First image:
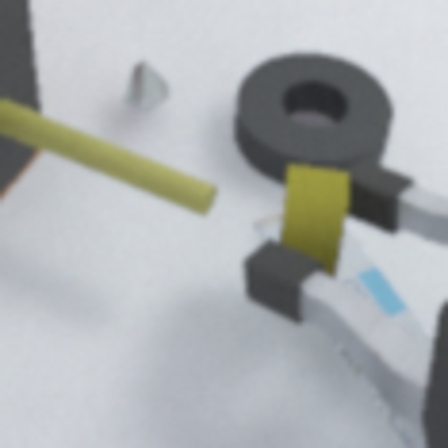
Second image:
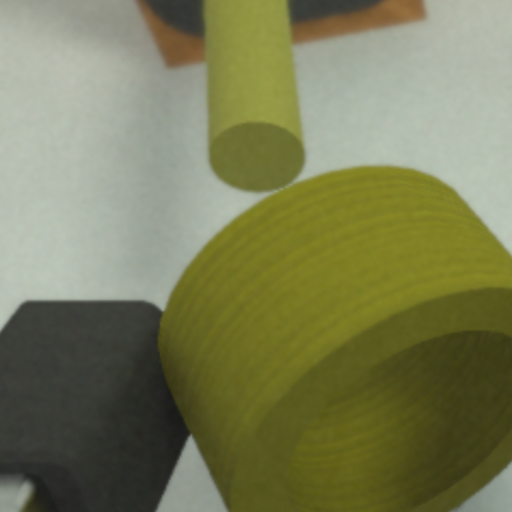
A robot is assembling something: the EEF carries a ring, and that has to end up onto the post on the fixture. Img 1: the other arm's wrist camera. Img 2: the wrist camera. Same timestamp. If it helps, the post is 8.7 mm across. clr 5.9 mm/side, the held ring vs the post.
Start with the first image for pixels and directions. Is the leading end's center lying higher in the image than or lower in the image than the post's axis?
higher

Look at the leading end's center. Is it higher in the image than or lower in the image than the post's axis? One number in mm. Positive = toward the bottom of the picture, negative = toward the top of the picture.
-2.6

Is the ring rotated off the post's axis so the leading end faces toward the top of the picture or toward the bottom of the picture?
down

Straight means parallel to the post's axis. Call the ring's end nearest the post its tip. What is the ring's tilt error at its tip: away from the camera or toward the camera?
The tip is off by 13° toward the camera.

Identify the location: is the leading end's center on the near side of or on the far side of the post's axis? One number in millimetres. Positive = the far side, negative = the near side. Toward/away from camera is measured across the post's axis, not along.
4.4
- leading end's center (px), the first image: (281, 220)
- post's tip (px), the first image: (210, 201)
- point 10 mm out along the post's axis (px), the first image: (245, 216)
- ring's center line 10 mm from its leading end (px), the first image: (320, 225)
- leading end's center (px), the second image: (331, 304)
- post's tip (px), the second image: (257, 158)
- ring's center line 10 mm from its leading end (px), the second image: (386, 386)
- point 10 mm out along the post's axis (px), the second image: (263, 234)
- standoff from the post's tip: 18.0 mm
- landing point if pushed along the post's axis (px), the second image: (313, 162)
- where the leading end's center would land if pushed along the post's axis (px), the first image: (218, 194)

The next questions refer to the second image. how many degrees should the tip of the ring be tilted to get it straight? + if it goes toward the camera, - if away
+4°

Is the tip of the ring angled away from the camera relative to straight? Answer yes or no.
yes

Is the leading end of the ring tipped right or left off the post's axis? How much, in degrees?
19° left
